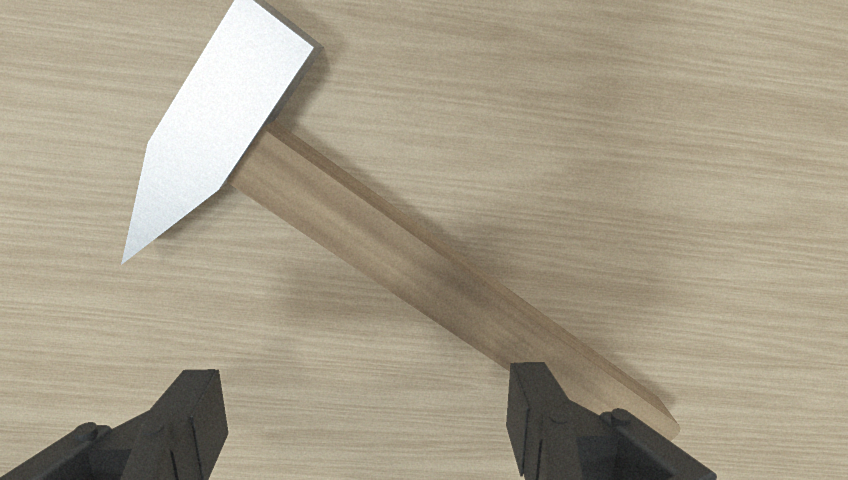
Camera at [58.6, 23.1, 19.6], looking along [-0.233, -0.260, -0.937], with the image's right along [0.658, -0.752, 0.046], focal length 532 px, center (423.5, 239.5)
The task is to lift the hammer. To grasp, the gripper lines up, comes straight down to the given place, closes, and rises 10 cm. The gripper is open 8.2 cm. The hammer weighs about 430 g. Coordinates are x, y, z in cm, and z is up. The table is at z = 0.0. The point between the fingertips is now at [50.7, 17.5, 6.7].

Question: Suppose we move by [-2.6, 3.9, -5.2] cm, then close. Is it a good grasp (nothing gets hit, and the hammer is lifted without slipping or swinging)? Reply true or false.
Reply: false

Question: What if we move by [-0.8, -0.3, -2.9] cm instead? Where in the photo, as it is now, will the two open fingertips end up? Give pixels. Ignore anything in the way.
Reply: [244, 366] and [482, 361]

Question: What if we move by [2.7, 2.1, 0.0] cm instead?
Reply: [216, 293] and [523, 288]

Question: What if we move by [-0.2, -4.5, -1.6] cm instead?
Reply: [349, 445] and [588, 438]

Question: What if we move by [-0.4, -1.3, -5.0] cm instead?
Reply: [287, 344] and [500, 340]

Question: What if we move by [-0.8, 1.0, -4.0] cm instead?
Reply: [222, 331] and [452, 327]
